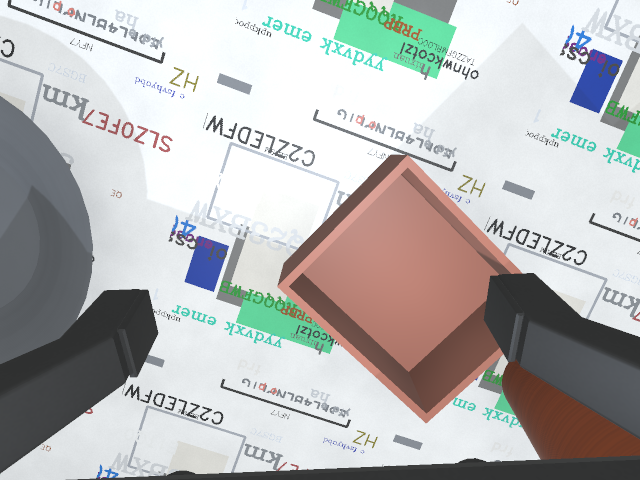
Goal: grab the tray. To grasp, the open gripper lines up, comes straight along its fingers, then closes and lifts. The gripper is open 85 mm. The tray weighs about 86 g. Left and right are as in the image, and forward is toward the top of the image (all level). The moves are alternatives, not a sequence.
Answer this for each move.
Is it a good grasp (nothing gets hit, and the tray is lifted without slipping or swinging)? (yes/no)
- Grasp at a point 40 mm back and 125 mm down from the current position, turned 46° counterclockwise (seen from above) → yes
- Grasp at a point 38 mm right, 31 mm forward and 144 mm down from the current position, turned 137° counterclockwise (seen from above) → no
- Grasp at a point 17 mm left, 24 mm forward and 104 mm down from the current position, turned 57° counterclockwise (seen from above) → no
